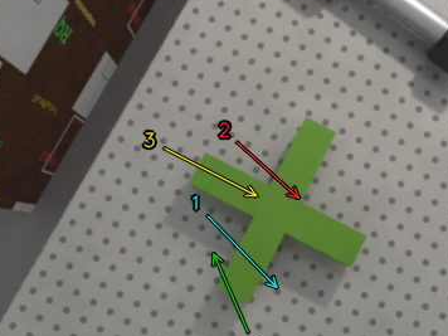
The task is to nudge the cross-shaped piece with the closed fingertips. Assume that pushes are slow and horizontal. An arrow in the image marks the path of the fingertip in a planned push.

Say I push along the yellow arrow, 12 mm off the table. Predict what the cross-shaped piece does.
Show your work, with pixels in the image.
The push goes from (164, 148) to (256, 195).
In the image, it goes mostly right.
The center of mass is at (276, 210).
The push's line passes through the center of mass.
Pushing right, through the center of mass, slides it with almost no turn.
Answer: It slides along with almost no turn.
